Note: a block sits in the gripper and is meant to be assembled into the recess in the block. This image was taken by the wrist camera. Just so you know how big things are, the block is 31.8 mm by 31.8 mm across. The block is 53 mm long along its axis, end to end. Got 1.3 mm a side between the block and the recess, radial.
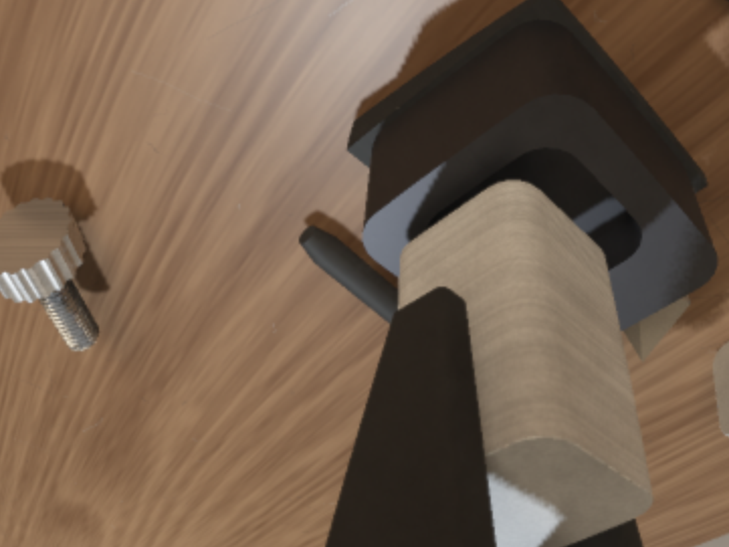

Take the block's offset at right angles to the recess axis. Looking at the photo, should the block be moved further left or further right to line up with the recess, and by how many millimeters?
Further right, 6.6 mm
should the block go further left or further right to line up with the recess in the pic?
further right
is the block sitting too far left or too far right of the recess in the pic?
too far left
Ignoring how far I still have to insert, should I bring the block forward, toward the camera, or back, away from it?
I should bring it forward.
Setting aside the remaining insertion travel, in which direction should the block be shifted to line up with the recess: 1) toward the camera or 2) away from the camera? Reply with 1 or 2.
1
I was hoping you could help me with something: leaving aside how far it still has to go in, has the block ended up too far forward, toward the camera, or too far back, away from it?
back
